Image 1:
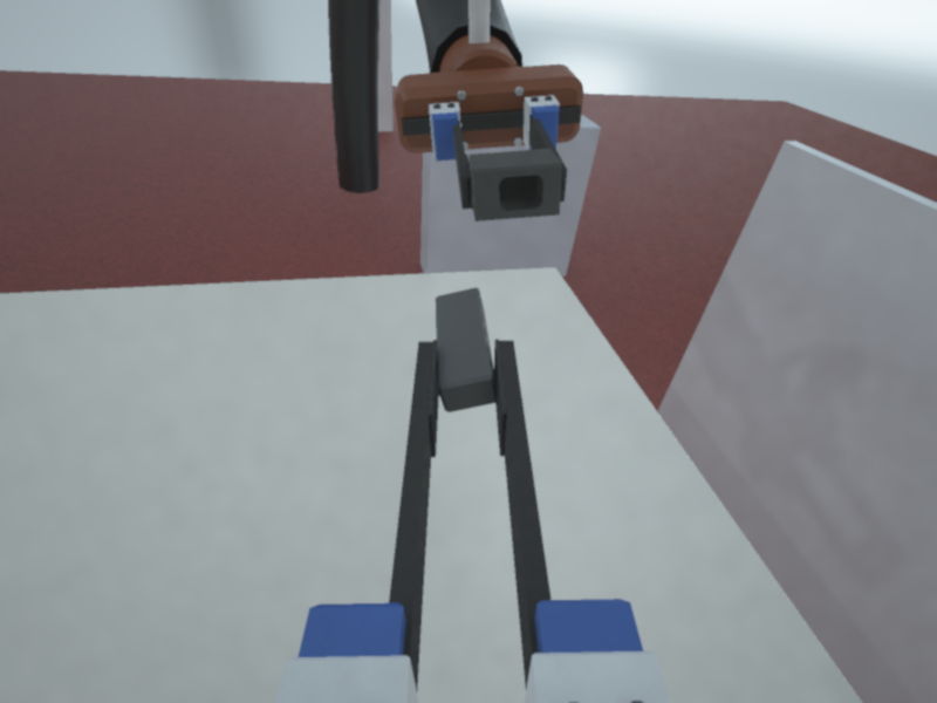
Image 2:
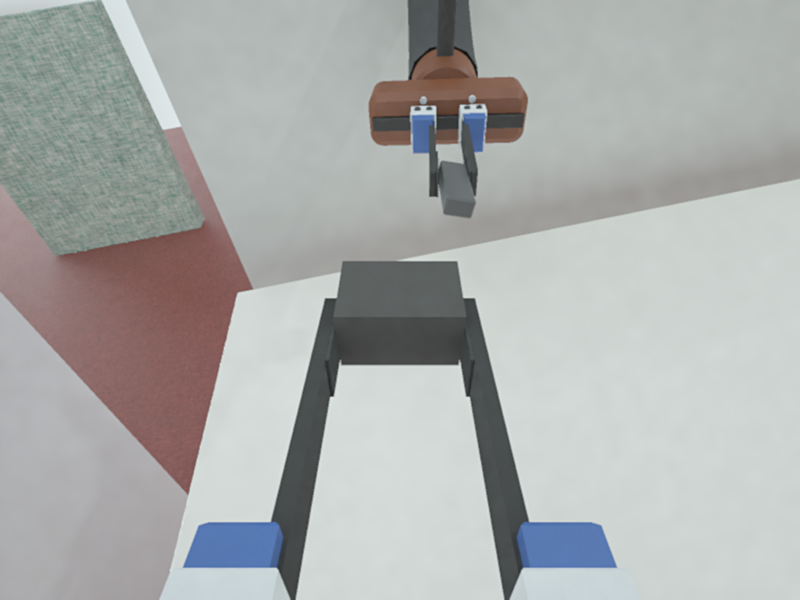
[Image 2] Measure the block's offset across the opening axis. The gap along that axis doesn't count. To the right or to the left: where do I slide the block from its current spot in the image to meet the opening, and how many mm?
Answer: To the left, 29 mm
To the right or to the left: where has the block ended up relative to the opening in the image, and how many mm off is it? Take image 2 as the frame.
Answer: To the right, 29 mm
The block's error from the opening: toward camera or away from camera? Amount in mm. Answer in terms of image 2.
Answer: Away from camera, 16 mm.
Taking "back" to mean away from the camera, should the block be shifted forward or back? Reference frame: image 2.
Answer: forward
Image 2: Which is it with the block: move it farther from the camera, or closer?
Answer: Move it closer to the camera, 16 mm.
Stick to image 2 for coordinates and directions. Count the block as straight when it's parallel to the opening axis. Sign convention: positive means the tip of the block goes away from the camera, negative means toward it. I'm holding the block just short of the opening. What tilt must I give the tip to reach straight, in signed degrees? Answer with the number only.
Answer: 2
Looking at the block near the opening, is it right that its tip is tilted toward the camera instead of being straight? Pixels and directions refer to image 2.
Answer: Yes
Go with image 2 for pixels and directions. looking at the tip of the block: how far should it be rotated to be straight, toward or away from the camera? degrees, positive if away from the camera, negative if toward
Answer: +2°
